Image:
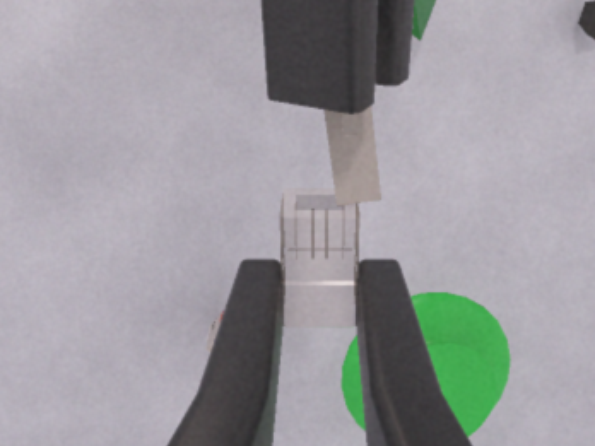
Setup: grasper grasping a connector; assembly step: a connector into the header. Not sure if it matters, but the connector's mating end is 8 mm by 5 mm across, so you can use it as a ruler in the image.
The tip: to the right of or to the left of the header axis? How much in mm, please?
6.9 mm right
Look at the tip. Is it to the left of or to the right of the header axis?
right
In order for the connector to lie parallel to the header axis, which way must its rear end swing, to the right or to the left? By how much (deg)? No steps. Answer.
7.6 degrees right
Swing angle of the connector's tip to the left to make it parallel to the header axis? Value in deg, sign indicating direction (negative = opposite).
7.6
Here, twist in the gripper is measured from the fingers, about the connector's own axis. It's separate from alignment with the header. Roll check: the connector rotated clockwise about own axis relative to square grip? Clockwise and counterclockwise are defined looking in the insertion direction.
no
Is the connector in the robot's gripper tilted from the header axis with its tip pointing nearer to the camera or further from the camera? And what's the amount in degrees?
2.7 degrees nearer
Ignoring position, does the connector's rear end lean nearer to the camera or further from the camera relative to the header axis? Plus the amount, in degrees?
2.7 degrees further
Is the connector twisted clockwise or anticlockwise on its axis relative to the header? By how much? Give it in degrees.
2.0 degrees anticlockwise
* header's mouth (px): (319, 202)
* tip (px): (357, 197)
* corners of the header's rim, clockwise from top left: (296, 194), (343, 194), (344, 210), (294, 210)
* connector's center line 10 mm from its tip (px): (351, 146)
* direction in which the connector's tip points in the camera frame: [0.13, 0.95, 0.28]
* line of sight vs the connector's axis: 64.5 degrees
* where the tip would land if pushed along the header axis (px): (357, 201)
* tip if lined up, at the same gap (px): (319, 198)
